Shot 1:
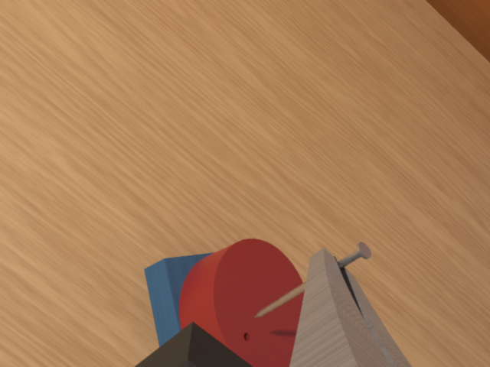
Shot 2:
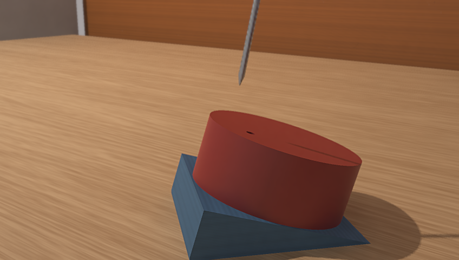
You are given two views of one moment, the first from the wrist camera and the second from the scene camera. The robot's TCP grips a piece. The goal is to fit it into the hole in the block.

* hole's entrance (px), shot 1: (246, 336)
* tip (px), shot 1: (254, 317)
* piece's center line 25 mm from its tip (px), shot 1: (295, 292)
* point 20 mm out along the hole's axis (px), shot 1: (279, 328)
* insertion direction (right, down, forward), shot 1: [-0.67, 0.40, 0.63]
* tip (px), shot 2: (239, 85)
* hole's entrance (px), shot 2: (250, 132)
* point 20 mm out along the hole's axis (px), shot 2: (265, 83)
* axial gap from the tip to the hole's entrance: 15.7 mm
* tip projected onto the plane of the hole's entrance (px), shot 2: (228, 123)
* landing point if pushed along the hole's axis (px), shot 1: (229, 324)
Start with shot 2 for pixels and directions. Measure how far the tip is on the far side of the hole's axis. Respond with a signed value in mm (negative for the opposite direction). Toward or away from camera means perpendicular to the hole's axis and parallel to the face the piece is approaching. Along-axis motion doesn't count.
4.5
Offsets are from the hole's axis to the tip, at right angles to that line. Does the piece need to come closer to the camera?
Yes.
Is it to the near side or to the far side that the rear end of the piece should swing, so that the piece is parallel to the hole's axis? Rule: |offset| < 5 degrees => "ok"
near side
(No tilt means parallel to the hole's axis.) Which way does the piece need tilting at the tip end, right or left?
Left
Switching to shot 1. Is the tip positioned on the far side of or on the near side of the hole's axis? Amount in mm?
8.0 mm to the near side
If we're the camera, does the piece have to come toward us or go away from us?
away from us
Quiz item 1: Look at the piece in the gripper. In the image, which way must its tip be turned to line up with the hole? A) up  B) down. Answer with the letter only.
A
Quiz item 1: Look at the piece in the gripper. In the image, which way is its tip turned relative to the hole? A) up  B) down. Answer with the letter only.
B
